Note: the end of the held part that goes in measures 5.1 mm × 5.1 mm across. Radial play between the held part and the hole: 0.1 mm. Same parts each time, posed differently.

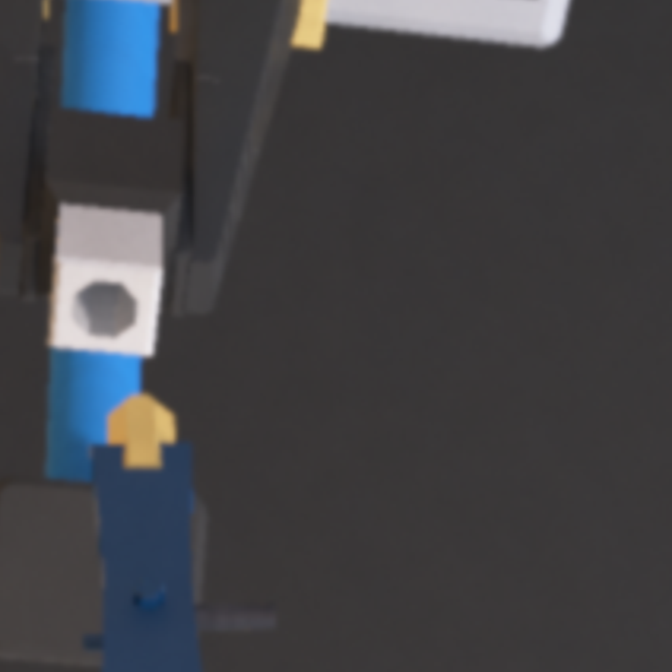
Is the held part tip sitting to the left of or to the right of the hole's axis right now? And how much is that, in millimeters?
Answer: 3.0 mm right
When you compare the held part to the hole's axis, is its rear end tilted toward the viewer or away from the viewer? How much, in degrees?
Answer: 0.2° toward
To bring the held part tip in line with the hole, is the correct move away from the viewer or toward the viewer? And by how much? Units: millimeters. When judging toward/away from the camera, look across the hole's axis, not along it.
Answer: 1.2 mm toward
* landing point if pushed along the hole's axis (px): (140, 323)

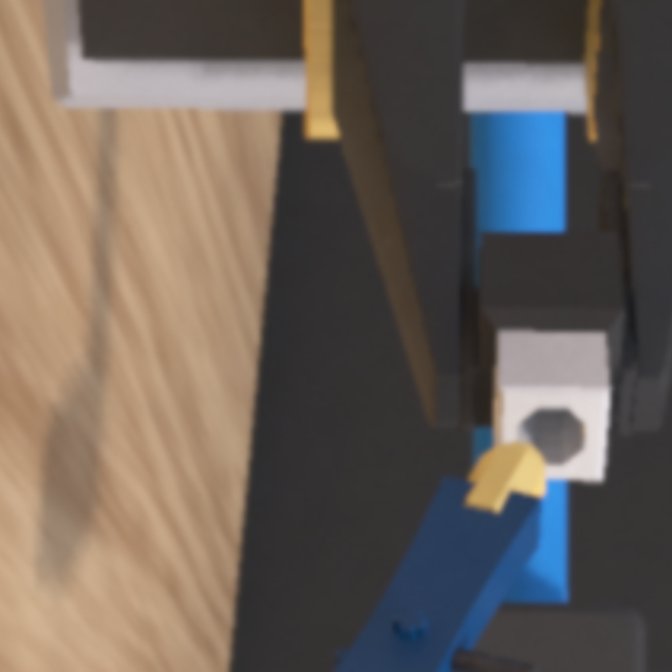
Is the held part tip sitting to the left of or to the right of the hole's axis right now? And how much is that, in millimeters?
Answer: 2.3 mm left
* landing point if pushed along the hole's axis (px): (522, 435)

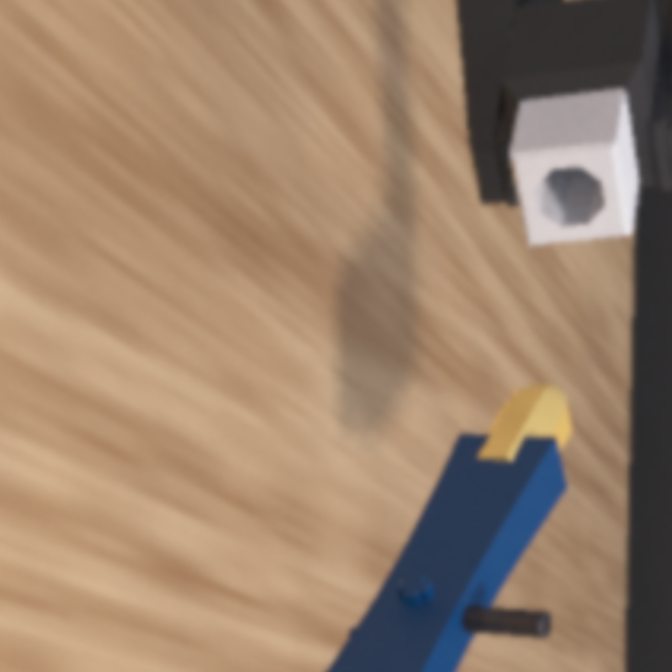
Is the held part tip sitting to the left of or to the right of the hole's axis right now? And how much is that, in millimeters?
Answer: 0.9 mm right
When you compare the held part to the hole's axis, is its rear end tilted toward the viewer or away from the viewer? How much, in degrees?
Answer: 3.0° away
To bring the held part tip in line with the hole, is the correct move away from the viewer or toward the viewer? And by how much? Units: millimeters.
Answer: 5.3 mm toward
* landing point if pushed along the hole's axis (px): (571, 255)

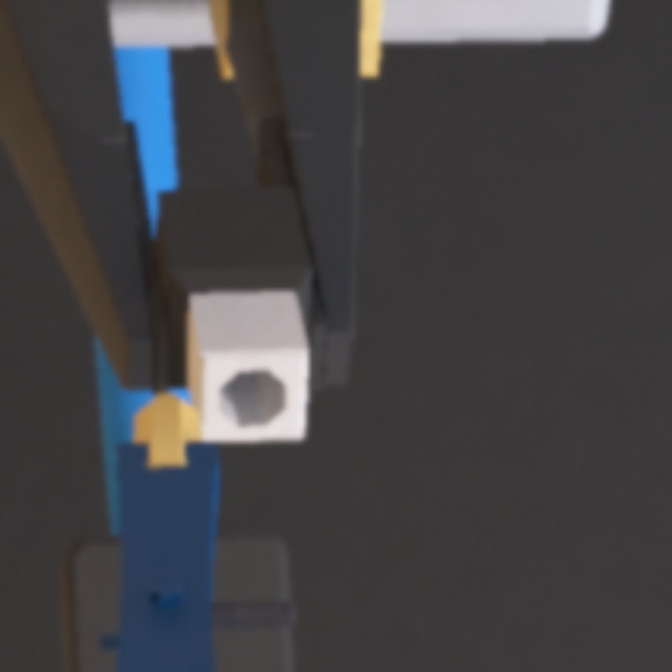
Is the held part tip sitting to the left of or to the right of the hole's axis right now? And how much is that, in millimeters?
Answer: 6.7 mm left
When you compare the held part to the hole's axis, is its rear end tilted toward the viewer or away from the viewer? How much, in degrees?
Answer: 1.0° toward
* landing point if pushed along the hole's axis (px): (167, 407)

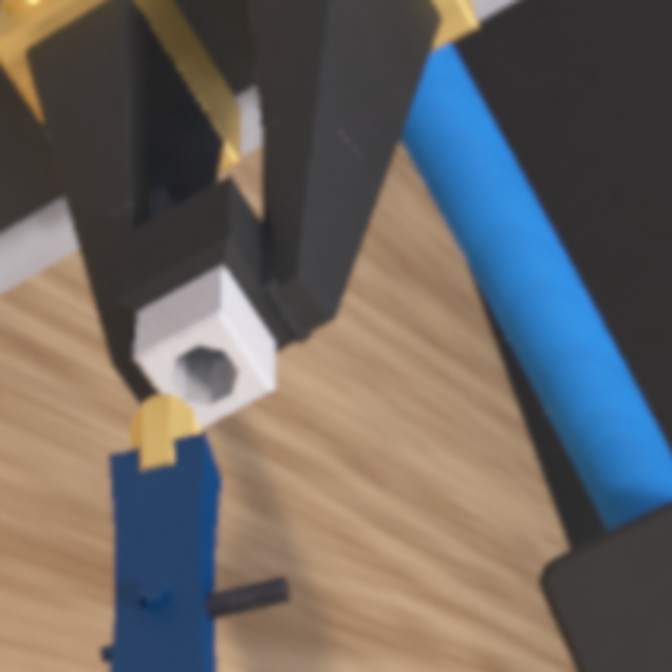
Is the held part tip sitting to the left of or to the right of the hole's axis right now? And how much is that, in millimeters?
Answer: 3.0 mm left
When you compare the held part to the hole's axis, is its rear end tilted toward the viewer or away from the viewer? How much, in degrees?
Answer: 5.6° away
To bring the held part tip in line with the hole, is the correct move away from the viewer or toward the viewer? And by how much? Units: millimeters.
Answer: 2.6 mm away
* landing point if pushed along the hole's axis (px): (170, 344)

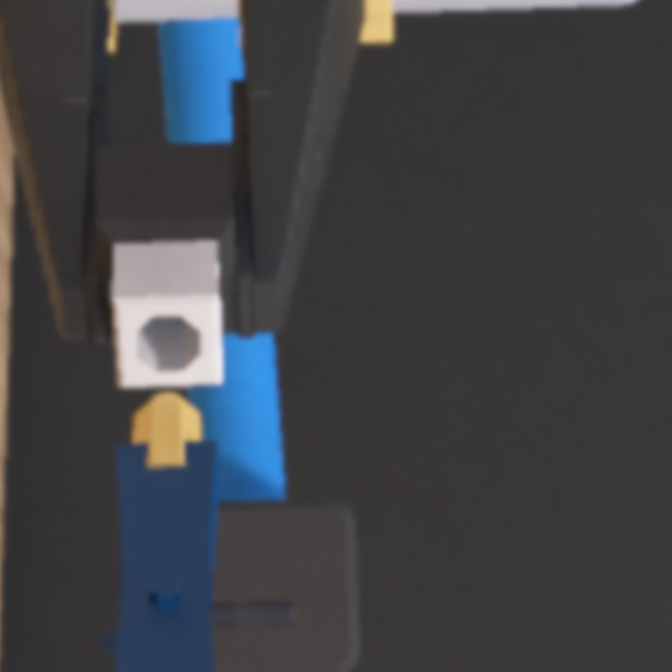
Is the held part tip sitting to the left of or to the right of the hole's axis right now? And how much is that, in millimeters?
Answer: 0.0 mm
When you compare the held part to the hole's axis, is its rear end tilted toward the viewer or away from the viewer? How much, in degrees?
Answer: 0.0°
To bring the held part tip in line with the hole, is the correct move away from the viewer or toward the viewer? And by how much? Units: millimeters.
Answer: 0.0 mm
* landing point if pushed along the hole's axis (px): (168, 344)

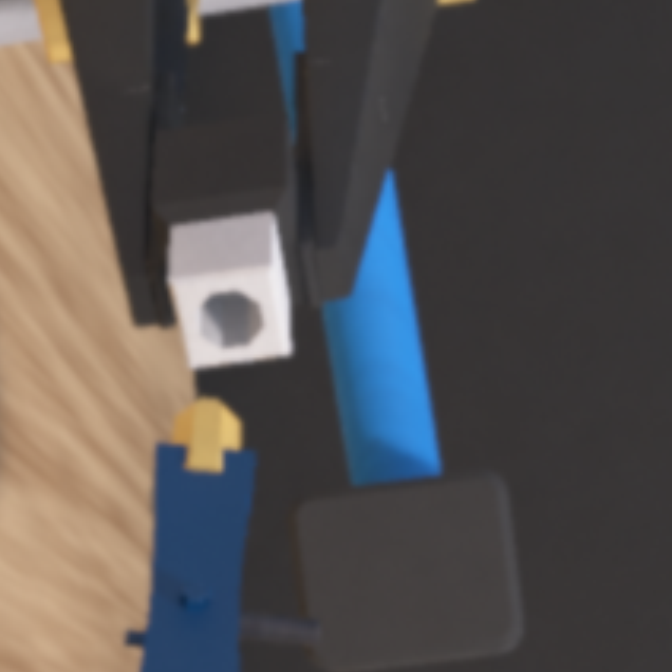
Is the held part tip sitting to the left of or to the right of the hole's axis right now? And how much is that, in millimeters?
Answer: 1.6 mm left
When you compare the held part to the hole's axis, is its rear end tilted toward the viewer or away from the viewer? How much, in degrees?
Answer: 0.2° toward
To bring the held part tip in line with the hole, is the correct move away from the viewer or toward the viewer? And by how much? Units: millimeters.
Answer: 2.5 mm toward
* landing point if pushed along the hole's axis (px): (209, 345)

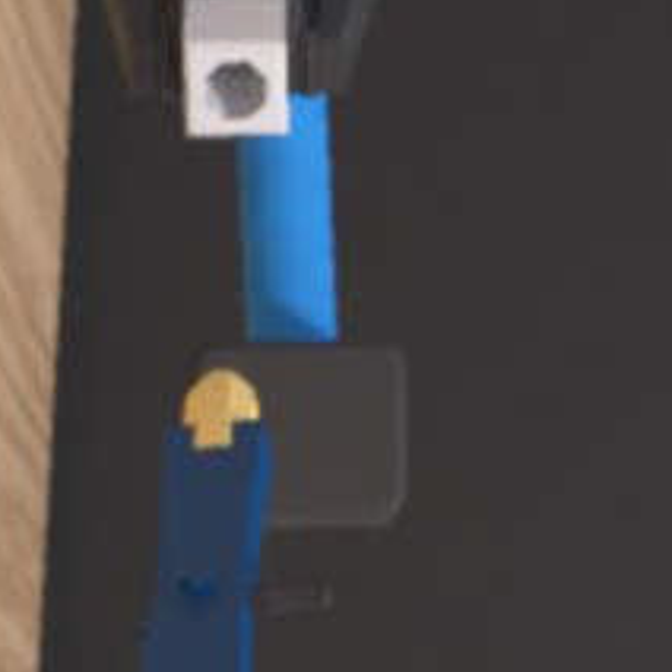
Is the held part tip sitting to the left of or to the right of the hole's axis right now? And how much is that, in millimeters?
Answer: 0.4 mm left
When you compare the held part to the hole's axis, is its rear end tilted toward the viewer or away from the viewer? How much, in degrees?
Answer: 1.3° away
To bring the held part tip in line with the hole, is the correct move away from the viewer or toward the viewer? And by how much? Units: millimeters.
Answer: 9.6 mm toward
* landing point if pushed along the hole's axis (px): (228, 192)
